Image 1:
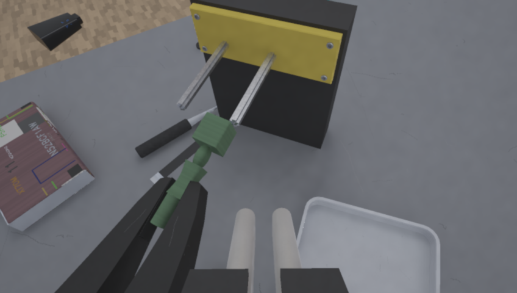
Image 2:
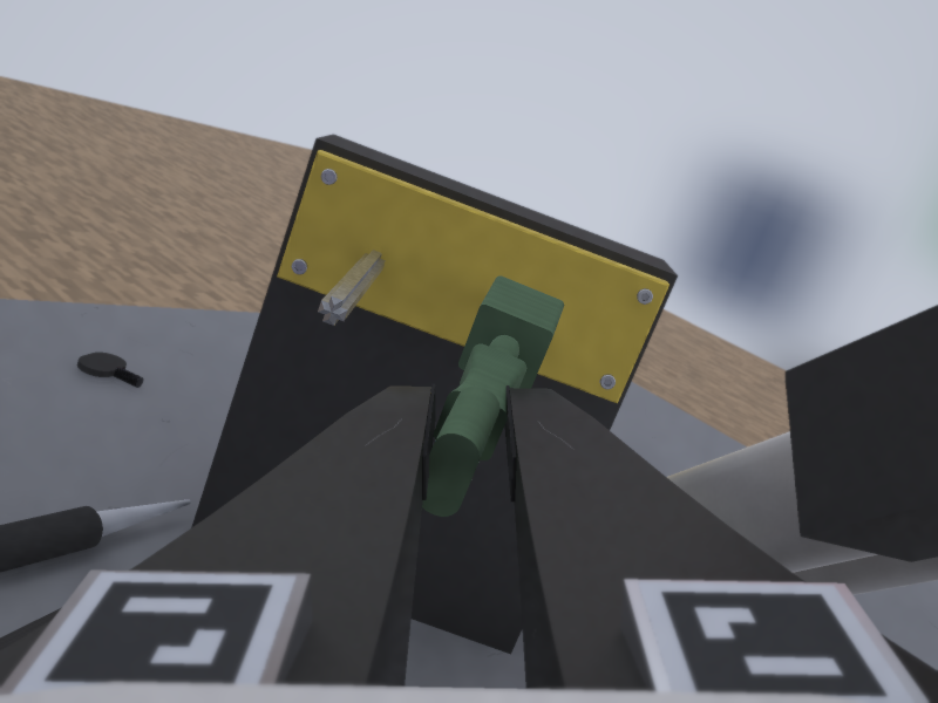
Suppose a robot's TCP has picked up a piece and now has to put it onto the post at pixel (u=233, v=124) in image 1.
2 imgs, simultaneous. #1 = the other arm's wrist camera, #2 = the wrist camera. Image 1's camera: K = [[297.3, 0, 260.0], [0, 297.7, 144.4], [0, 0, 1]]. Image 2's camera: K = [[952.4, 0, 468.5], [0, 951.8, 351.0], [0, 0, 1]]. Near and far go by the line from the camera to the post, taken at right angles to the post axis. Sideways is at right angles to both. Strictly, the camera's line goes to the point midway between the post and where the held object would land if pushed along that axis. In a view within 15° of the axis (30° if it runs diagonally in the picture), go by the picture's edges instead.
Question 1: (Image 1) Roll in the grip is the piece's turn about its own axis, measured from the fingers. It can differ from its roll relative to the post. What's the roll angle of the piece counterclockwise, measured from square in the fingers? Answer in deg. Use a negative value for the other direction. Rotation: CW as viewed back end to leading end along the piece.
-18

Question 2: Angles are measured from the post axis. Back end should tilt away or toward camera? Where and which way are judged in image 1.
toward

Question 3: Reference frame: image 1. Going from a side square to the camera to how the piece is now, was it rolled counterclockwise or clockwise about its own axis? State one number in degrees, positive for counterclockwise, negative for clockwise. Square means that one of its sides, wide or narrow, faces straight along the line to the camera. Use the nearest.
26

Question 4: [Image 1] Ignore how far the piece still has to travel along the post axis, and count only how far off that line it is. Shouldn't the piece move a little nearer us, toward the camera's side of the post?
No

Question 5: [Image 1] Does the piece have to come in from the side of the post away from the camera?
No

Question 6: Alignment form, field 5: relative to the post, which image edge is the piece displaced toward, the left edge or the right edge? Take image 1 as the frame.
Left edge

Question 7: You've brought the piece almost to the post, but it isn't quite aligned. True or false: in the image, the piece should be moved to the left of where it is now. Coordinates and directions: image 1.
False

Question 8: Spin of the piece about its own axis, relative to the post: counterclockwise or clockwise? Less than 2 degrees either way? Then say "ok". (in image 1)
ok
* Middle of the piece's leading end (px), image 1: (222, 122)
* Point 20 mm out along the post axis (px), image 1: (218, 151)
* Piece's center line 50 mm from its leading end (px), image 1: (172, 207)
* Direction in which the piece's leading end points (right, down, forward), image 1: [0.46, -0.85, 0.26]
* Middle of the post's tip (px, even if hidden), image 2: (490, 371)
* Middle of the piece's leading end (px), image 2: (519, 318)
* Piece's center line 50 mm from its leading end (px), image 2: (462, 441)
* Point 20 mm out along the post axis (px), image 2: (487, 399)
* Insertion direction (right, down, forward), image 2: [0.05, -0.26, 0.96]
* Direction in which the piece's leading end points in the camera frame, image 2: [0.23, -0.42, 0.88]
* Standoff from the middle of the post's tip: 11.0 mm
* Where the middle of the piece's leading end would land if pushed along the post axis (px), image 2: (519, 306)
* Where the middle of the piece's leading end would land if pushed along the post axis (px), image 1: (231, 107)
